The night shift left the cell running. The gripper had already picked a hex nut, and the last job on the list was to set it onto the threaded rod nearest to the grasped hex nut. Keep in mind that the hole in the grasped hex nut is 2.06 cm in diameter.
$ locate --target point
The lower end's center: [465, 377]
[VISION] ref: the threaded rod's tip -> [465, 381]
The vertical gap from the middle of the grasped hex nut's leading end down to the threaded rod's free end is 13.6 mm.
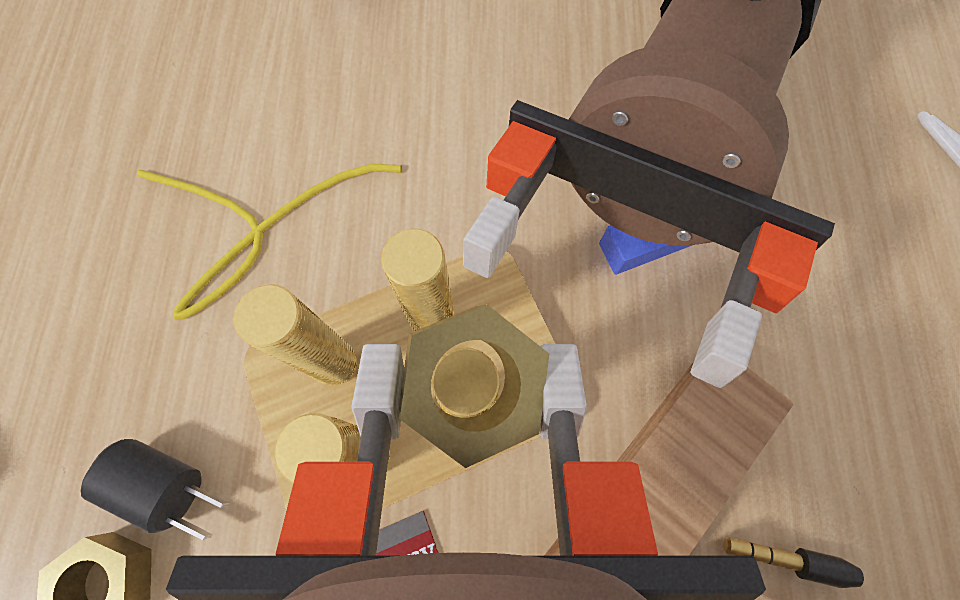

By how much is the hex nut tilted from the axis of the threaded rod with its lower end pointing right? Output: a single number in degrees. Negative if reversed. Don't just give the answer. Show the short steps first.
Lower end at [465, 377]
10 mm back along its center line: [471, 381]
If it were straight, that would be at [464, 370]
The difference has a component of 7.0 px right
At about 4.18 px/mm, that's 7.0 / 4.18 = 1.7 mm
Its top leans asin(1.7 / 10) = 10° that way, so its lower end points left
=> -10
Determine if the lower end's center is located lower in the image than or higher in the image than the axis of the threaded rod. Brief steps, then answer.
Lower end at [465, 377], threaded rod at [465, 381]
Gap along the axis ≈ 13.6 mm
Pushed straight on, it lands at [467, 384]
Its miss has a component of 3.9 px down in the image
Scale that way ≈ 3.55 px/mm
Offset = 3.9 / 3.55 = 1.1 mm
=> lower
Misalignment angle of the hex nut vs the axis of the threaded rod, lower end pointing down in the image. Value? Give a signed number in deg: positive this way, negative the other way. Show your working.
Lower end at [465, 377]
10 mm back along its center line: [471, 381]
If it were straight, that would be at [464, 370]
The difference has a component of 10.9 px down in the image
At about 4.17 px/mm, that's 10.9 / 4.17 = 2.6 mm
Its top leans asin(2.6 / 10) = 15° that way, so its lower end points up in the image
=> -15
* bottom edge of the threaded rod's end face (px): [465, 413]
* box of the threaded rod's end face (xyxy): [433, 349, 497, 413]
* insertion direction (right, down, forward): [0.00, 0.31, 0.95]
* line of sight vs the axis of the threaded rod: 9°
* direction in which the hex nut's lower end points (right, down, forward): [-0.17, 0.04, 0.99]
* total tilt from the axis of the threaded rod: 18°
